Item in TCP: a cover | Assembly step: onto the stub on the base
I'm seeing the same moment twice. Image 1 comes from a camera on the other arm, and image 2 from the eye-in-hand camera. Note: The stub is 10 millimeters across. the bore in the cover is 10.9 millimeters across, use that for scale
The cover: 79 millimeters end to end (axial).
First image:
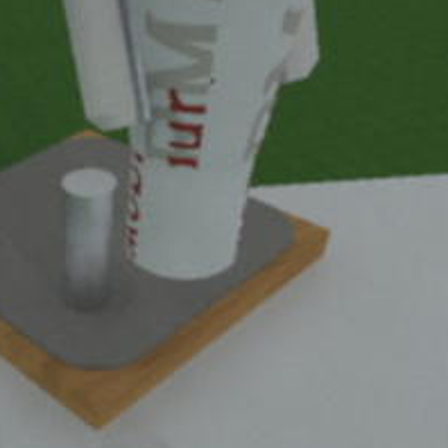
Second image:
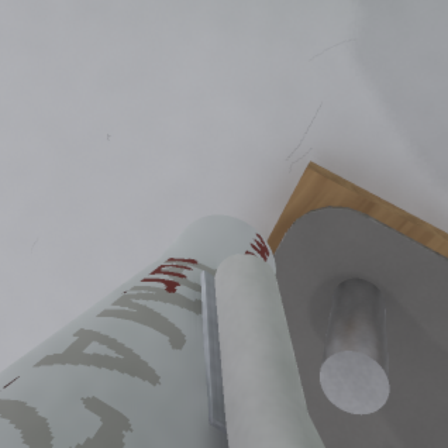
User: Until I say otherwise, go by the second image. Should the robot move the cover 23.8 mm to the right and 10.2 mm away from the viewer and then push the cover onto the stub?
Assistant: Not yet. Swing the cover's back end 2 degrees toward the viewer, pivoting on its leading end. Then make that move, and guide it straight on.
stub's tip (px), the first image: [89, 182]
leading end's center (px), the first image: [180, 249]
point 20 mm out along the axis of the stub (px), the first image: [91, 75]
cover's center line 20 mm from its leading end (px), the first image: [195, 128]
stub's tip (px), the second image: [353, 382]
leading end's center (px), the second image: [223, 264]
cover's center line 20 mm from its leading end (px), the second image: [183, 331]
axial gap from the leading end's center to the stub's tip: 0.5 mm
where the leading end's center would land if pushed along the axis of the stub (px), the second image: [224, 263]
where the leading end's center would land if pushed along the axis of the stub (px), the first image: [179, 251]

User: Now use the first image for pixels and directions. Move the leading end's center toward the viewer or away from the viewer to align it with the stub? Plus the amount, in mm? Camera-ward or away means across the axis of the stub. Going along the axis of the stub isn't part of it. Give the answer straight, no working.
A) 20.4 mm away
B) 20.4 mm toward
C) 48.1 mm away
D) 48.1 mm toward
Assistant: A

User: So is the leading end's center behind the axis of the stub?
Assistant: no

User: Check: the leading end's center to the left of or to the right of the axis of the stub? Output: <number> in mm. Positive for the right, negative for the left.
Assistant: 15.9

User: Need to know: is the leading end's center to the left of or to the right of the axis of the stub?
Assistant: right

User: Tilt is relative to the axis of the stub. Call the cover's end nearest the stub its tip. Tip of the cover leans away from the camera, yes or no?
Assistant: No

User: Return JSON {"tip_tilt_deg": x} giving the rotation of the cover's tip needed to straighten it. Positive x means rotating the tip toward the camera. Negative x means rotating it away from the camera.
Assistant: {"tip_tilt_deg": -3}
